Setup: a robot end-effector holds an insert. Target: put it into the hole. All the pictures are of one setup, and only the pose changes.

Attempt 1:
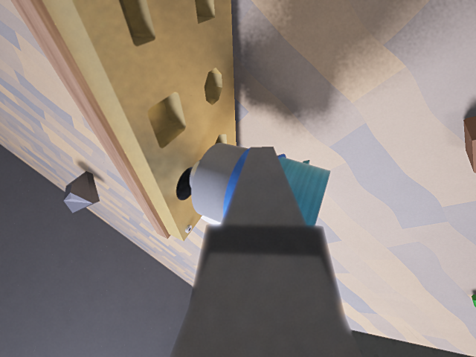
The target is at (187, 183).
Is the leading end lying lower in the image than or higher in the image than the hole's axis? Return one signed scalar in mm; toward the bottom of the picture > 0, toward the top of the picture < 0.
-6
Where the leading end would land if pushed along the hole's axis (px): (195, 173)

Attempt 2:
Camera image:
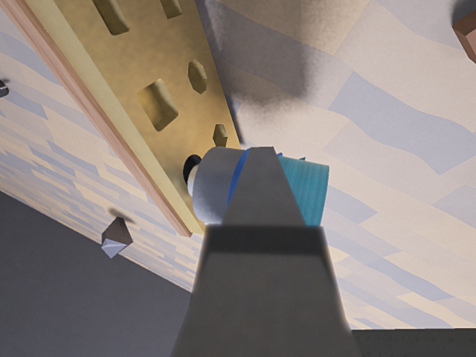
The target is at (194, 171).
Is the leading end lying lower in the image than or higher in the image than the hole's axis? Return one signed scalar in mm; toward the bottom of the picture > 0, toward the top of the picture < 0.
4
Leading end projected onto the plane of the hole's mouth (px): (192, 180)

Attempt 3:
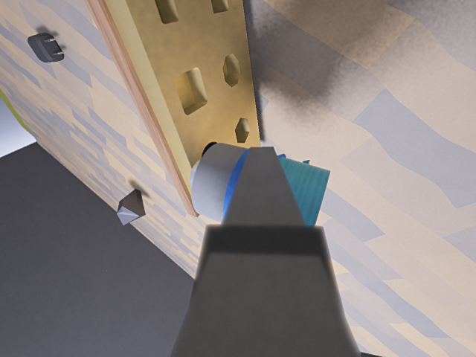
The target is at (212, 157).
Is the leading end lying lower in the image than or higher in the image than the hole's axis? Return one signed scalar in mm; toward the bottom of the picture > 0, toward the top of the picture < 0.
10
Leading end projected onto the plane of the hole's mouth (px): (196, 173)

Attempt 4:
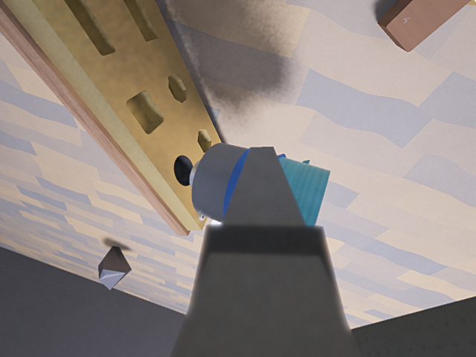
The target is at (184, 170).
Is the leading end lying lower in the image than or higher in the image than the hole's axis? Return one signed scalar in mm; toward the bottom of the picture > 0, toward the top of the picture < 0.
3
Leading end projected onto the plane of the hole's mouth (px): (178, 178)

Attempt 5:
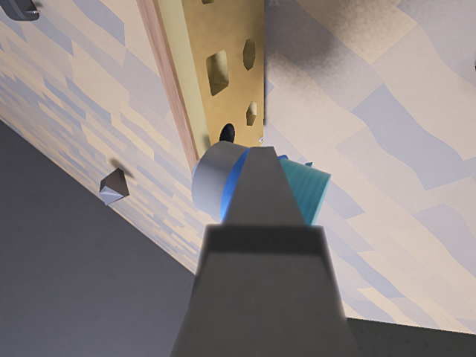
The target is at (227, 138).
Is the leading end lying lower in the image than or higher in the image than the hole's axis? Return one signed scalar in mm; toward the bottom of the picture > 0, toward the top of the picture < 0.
20
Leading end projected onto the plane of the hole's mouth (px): (201, 171)

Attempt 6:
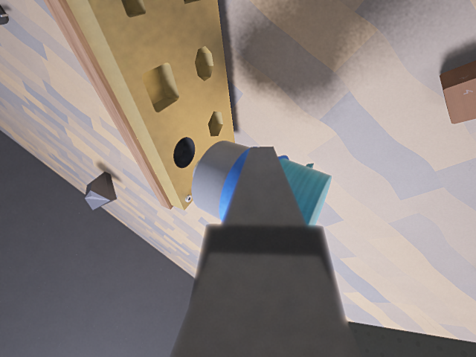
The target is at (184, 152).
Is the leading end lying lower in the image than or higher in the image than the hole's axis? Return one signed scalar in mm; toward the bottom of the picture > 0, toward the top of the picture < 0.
6
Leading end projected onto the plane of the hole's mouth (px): (180, 163)

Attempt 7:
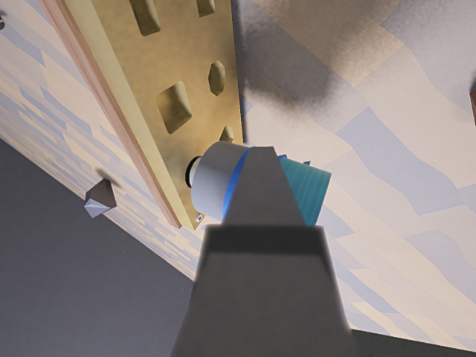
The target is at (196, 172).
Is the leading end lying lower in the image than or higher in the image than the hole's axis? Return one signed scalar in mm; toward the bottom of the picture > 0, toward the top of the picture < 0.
-1
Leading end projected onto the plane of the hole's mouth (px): (194, 170)

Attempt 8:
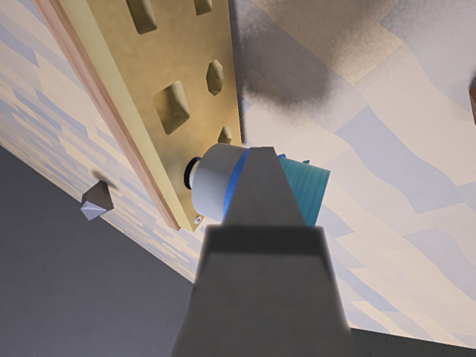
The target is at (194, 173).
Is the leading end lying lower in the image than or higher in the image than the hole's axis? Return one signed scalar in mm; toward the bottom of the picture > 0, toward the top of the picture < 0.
0
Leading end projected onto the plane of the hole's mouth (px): (194, 173)
